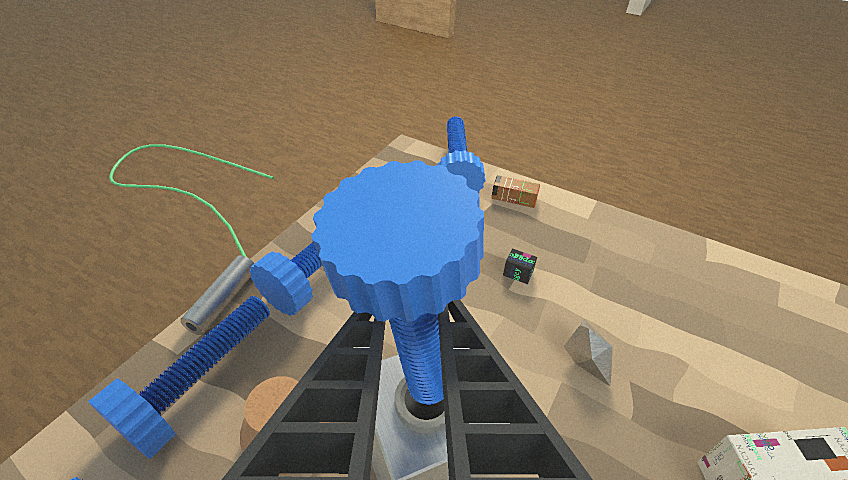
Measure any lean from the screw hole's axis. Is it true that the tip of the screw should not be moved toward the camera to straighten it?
No
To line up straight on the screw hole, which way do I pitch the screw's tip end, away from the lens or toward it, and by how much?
Toward the lens, 5°
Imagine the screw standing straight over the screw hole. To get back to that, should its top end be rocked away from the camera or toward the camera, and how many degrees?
Away from the camera, 5 degrees.
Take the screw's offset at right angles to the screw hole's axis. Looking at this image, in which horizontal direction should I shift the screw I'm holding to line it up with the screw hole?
To the left.
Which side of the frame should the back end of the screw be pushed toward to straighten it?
Right
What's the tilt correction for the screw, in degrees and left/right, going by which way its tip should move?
7° left
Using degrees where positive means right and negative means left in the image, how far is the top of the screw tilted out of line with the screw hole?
-7°
